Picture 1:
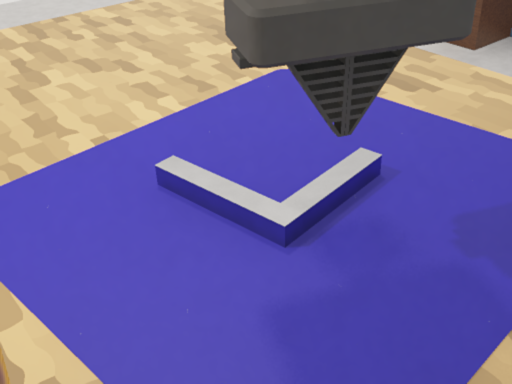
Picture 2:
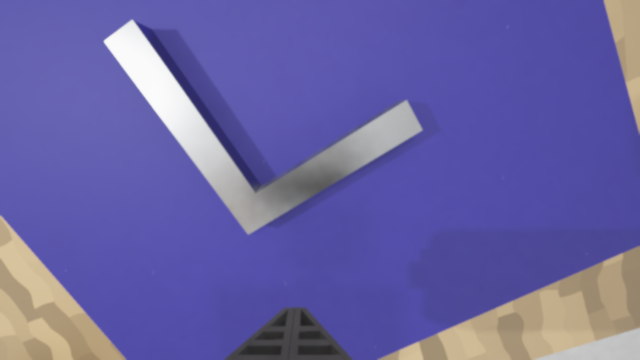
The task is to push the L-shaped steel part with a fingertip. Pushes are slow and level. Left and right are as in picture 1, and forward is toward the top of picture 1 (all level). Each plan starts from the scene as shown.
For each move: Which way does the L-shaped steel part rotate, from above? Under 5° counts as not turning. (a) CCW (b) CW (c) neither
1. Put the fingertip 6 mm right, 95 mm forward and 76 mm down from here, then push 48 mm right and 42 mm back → b
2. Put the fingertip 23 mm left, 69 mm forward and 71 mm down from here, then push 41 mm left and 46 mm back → c
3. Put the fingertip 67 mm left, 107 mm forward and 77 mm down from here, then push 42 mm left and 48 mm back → a
